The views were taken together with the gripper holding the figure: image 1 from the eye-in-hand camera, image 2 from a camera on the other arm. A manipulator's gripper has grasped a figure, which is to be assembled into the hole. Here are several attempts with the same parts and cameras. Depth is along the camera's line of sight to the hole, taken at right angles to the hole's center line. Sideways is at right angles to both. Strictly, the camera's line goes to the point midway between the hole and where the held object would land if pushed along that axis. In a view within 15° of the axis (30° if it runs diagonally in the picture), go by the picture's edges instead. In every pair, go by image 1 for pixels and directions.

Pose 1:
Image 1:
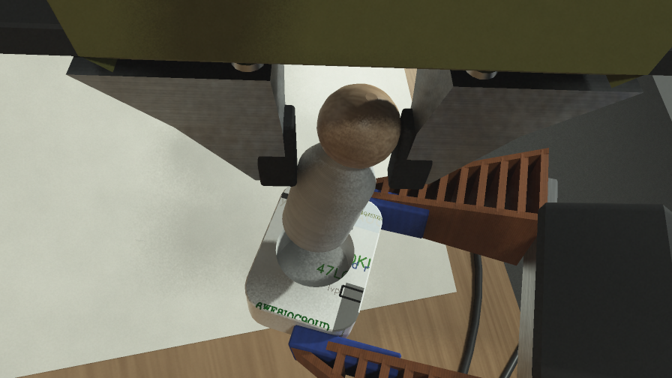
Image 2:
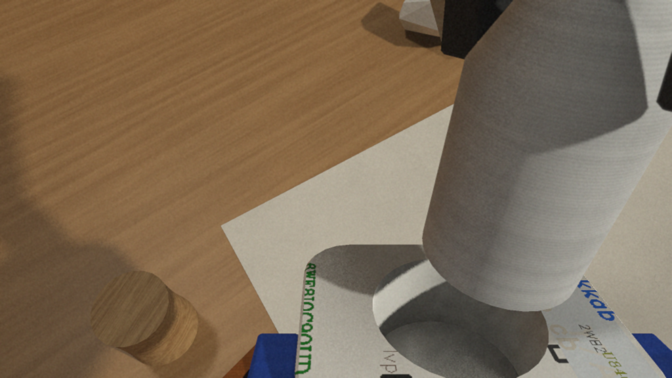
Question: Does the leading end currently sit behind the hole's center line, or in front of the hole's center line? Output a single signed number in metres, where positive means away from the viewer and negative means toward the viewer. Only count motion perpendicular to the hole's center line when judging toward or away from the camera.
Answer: 0.005

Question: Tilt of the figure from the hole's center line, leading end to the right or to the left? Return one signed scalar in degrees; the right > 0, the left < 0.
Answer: -8

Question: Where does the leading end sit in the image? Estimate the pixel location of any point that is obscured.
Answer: (316, 221)

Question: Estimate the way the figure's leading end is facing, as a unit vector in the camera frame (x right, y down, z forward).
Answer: [-0.25, 0.53, 0.81]

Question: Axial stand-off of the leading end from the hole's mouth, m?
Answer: 0.009 m

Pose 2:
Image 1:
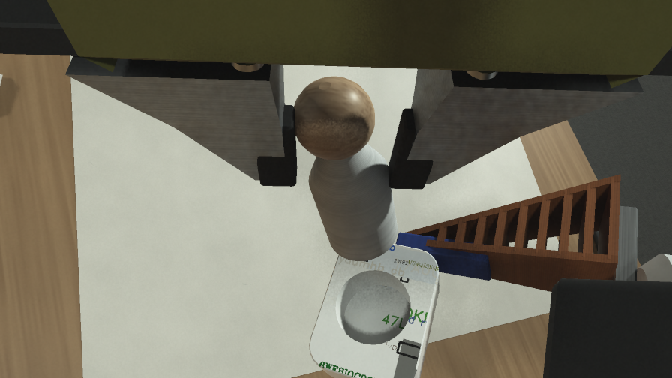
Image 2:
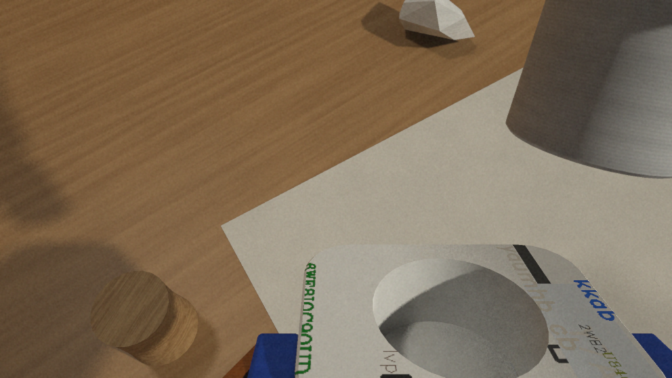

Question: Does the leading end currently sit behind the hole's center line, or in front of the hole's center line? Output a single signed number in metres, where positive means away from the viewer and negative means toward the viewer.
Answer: 0.014

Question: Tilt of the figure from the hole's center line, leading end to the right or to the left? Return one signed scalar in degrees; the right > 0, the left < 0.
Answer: -3

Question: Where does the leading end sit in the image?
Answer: (362, 231)

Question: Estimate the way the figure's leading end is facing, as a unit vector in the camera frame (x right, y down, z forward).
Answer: [0.19, 0.64, 0.75]

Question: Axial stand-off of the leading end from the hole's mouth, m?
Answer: 0.025 m

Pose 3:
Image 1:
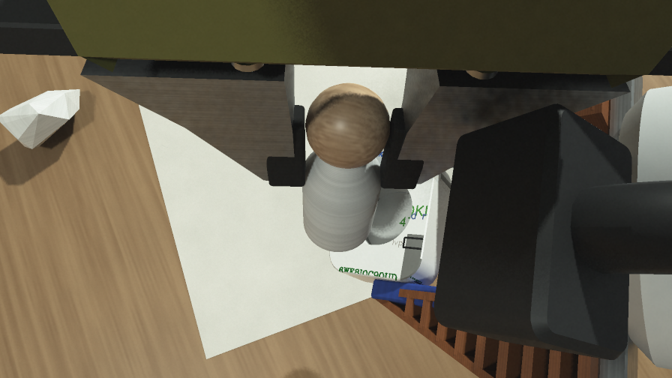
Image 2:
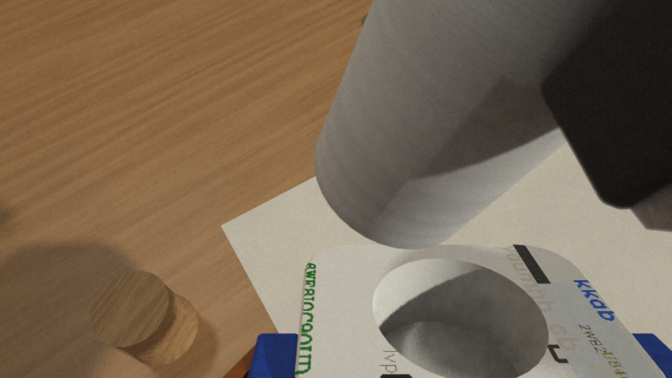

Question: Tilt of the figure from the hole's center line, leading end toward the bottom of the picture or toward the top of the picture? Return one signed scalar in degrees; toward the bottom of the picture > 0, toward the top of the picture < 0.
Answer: 27

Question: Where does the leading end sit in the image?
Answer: (337, 221)

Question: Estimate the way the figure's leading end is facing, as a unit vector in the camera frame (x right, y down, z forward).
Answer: [-0.05, 0.53, 0.85]

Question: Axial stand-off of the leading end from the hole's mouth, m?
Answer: 0.022 m
